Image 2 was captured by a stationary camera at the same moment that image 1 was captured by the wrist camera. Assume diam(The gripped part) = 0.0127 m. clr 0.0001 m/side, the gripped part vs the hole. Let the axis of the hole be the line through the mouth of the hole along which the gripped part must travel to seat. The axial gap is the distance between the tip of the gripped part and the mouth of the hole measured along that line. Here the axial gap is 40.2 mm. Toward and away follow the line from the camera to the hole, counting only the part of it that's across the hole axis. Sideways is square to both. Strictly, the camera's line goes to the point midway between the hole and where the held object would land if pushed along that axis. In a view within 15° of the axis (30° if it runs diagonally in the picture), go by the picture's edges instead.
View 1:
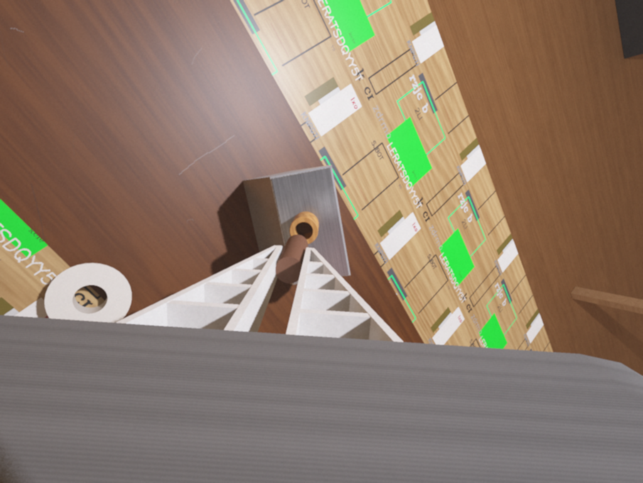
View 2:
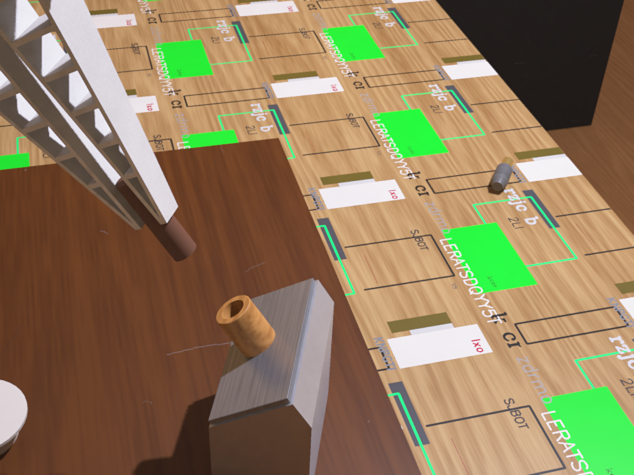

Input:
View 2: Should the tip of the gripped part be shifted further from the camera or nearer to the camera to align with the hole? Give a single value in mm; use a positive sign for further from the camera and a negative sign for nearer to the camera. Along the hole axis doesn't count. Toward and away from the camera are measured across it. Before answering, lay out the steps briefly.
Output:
View 2: tip at (185, 252), hole at (232, 309)
View 1: tip at (297, 245), hole at (303, 231)
Let g be the gap along the axis, d the offset away from view 2's camera, and s the offset to the right in view 2
s ≈ -0.9 mm
In view 2 it looks 35.3 mm out along the axis: 0.87 g + 0.5 d = 35.3
In view 1 it looks -1.3 mm across the axis (right is positive): -0.89 d + 0.46 s = -1.3
Solving: g = 40.0 mm, d = 1.0 mm
Answer: -1.0
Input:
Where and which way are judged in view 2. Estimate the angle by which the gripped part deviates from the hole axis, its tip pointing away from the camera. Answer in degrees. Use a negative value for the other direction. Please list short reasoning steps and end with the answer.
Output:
Tip at (185, 252)
10 mm back along its center line: (173, 236)
If it were straight, that would be at (173, 236)
The difference has a component of 0.0 px further from the camera
At about 0.88 px/mm, that's 0.0 / 0.88 = 0.0 mm
Its rear end leans asin(0.0 / 10) = 0° that way
Answer: 0
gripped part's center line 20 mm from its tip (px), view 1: (294, 254)
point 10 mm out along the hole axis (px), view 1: (302, 234)
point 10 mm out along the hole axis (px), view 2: (221, 295)
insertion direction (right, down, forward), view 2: [0.49, 0.72, 0.49]
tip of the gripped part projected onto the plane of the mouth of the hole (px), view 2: (230, 309)
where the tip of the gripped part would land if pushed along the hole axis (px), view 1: (301, 231)
